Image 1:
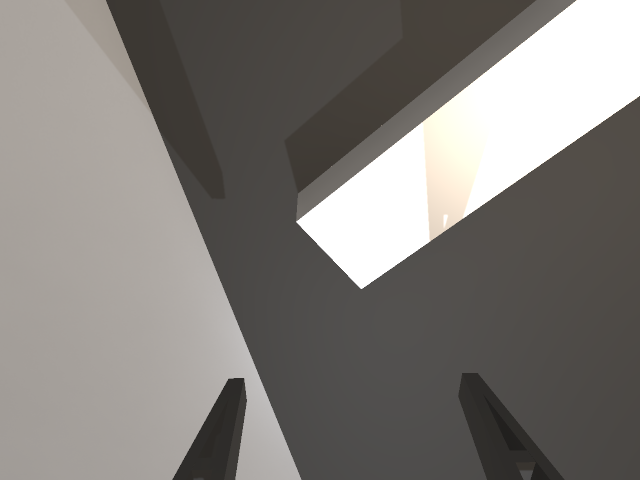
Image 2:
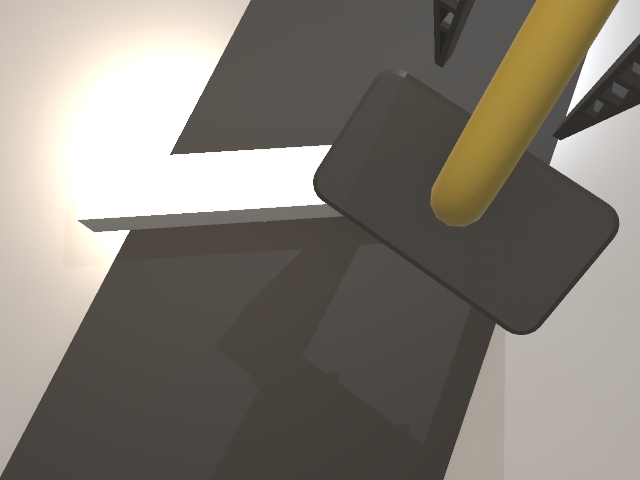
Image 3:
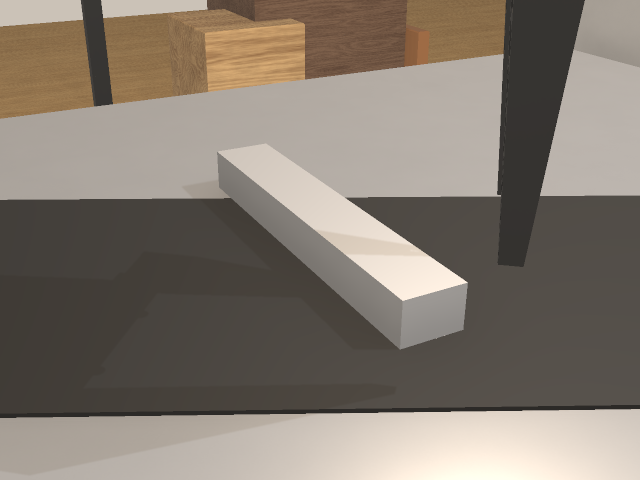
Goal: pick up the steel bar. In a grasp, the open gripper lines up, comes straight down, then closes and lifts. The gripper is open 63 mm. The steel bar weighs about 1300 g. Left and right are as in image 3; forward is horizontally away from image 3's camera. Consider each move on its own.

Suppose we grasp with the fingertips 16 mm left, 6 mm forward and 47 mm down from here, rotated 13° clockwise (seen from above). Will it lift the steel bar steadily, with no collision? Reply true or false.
false

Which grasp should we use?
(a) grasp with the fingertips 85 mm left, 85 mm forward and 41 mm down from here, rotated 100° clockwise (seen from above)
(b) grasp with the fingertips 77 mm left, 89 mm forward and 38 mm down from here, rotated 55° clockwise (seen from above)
(b)

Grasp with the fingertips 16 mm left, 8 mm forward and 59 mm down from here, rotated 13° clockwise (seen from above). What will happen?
A finger hits the table on the way in.

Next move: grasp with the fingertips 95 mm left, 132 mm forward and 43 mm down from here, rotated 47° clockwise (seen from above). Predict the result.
It swings in the fingers, since they grip too far from its center of mass.

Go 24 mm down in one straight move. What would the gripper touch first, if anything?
Nothing

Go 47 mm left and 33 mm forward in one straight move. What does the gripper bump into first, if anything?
Nothing

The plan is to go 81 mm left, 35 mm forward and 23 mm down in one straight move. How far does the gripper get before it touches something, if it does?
All the way

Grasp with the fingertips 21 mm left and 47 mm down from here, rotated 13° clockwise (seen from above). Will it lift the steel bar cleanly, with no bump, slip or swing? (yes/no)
no

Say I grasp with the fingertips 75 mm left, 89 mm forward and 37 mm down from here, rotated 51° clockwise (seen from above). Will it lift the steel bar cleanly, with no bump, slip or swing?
Yes

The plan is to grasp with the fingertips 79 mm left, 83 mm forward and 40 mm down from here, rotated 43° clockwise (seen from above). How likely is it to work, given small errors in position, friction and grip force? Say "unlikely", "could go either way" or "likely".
could go either way

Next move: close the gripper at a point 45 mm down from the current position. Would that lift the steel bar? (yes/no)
no

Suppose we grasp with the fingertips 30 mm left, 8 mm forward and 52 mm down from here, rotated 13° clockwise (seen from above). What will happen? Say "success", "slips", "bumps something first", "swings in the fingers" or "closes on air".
slips

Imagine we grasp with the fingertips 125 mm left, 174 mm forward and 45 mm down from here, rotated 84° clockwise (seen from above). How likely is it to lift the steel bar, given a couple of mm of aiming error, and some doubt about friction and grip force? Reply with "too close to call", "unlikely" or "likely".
unlikely

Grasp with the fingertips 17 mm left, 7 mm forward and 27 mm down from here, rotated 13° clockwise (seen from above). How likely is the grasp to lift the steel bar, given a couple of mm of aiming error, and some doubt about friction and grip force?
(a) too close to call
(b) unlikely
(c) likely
b

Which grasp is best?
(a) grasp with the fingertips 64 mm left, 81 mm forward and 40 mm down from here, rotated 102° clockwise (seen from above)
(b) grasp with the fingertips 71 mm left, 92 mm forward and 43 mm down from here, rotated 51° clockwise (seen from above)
(b)
